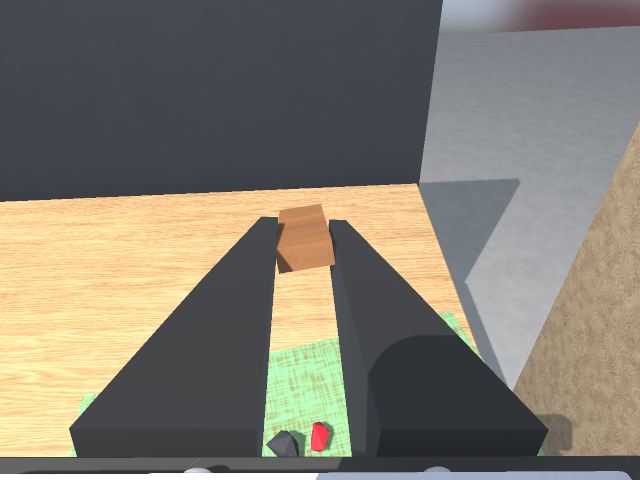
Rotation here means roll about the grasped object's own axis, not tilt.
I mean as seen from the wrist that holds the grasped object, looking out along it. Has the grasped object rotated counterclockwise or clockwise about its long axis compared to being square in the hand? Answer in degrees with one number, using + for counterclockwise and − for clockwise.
12
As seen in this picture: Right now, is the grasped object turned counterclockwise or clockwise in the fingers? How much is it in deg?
12 deg counterclockwise
